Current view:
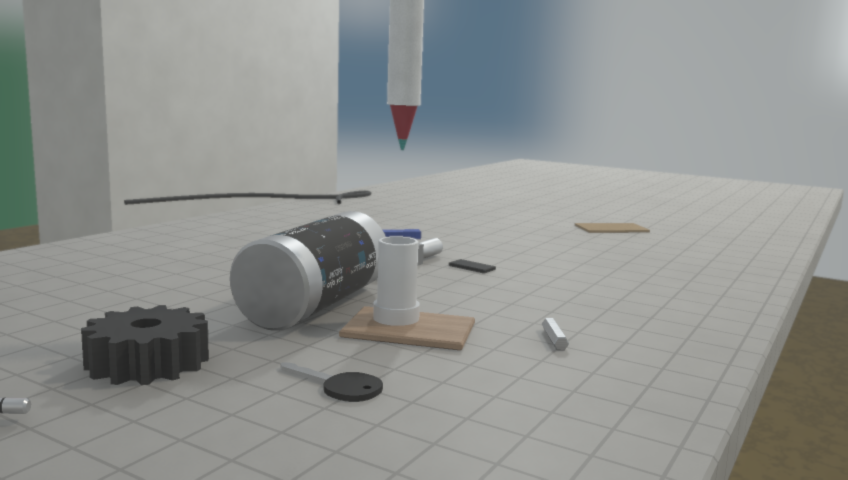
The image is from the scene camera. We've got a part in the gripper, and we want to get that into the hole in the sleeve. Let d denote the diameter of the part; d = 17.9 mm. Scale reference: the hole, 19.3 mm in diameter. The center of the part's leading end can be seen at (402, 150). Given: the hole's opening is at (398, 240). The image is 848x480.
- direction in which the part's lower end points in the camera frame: [-0.04, 0.98, 0.21]
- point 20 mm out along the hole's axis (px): (399, 205)
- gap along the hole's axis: 51.4 mm
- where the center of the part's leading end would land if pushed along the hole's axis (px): (399, 241)
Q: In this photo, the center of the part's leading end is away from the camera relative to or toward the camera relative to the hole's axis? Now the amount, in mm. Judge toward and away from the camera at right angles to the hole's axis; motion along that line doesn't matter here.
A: Hard to tell from this view: probably between 10.0 mm toward and 2.0 mm away. A closer look or another angle would help.
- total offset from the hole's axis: 3.5 mm
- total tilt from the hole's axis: 0°
